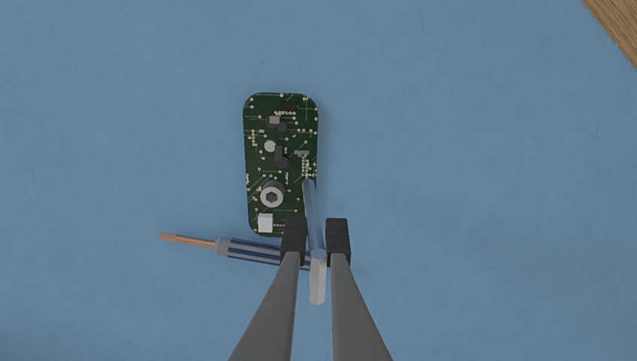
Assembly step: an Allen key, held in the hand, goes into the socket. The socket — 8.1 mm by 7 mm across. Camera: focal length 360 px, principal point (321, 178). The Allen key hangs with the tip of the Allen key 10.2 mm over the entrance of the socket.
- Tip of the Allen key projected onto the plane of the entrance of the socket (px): (308, 176)
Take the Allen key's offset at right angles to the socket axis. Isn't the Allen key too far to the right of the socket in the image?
Yes
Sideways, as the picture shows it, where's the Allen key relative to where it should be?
Too far right
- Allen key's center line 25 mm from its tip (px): (311, 208)
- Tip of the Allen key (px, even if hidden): (308, 183)
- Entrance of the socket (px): (271, 197)
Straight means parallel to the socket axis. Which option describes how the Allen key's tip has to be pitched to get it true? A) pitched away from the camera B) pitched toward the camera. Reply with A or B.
A
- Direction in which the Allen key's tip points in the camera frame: [-0.10, -0.49, 0.87]
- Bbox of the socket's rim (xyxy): [265, 191, 277, 202]
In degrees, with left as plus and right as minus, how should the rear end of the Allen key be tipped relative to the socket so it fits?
+7°
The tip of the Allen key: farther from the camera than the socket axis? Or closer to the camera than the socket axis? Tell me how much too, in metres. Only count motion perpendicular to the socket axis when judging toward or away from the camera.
0.0182 m closer
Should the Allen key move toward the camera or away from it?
away
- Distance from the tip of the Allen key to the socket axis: 0.0266 m
